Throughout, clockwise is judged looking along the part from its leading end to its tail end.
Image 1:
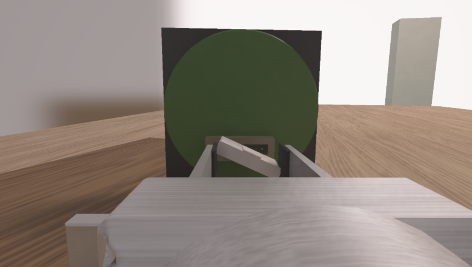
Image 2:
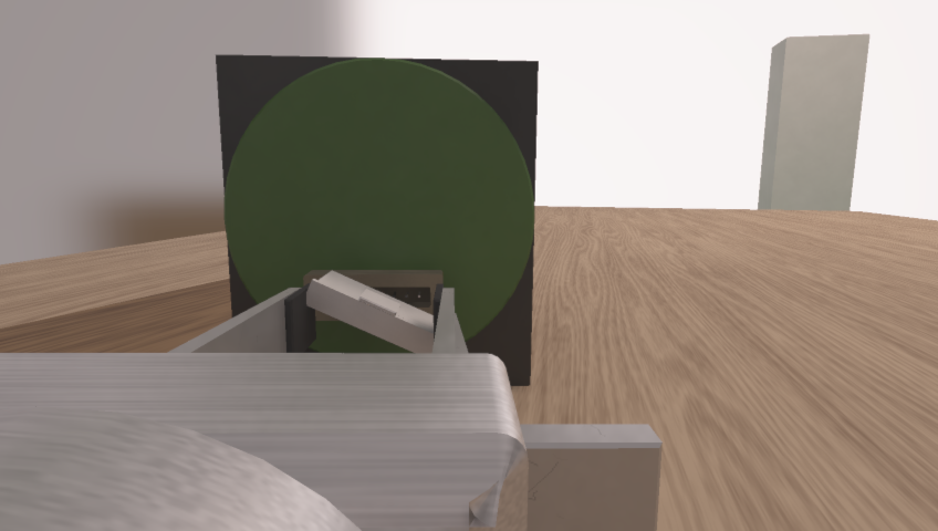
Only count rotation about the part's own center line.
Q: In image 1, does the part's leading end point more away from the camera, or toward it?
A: away
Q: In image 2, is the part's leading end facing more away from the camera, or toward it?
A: away
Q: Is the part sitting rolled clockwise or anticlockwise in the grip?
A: anticlockwise
